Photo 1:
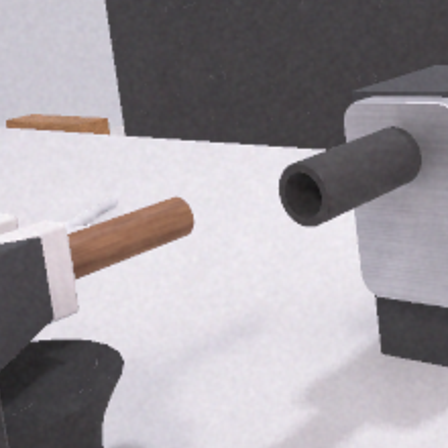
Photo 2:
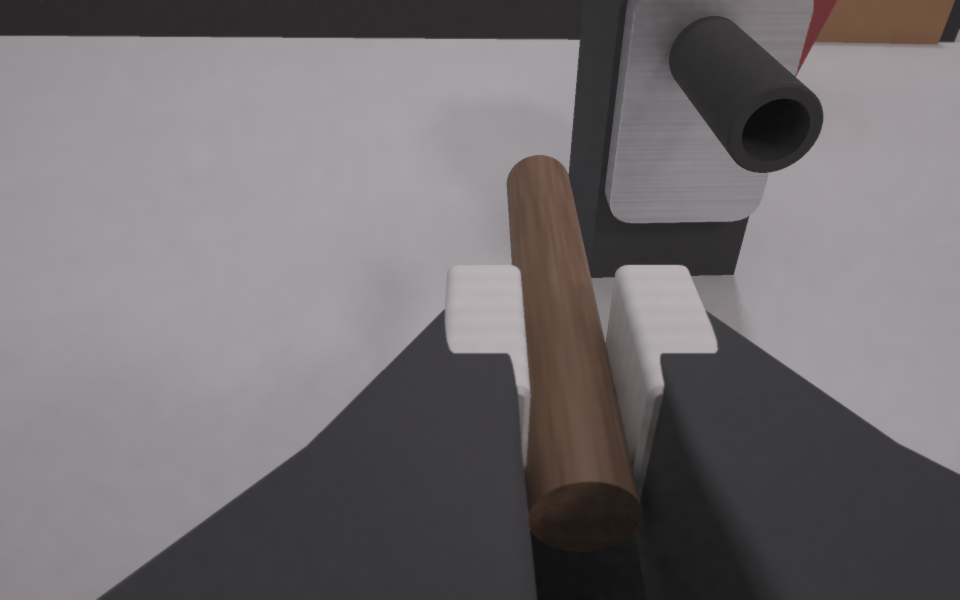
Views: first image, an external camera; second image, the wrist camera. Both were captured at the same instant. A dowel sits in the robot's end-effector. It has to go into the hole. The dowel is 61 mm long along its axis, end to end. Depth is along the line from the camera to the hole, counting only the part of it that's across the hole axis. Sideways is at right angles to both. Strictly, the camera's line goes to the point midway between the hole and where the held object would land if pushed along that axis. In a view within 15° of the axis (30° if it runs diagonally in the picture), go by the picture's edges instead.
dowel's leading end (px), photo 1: [180, 216]
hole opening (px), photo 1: [303, 195]
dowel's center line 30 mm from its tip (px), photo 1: [73, 256]
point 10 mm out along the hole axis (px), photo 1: [272, 208]
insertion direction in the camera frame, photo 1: [0.58, -0.19, 0.79]
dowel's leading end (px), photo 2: [537, 183]
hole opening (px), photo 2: [775, 131]
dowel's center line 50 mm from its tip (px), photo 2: [571, 425]
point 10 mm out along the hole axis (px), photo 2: [802, 160]
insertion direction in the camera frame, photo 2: [-0.04, -0.60, 0.80]
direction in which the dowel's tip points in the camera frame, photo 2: [0.00, -0.60, 0.80]
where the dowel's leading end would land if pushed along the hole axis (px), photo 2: [536, 175]
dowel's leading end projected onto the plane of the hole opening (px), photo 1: [188, 213]
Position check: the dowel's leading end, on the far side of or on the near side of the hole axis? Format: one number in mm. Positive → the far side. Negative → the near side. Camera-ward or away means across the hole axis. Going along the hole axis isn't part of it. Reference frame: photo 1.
36.5
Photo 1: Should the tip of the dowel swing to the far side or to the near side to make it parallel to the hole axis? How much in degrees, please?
far side, 2°
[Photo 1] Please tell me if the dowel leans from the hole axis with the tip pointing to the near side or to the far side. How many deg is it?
near side, 2°
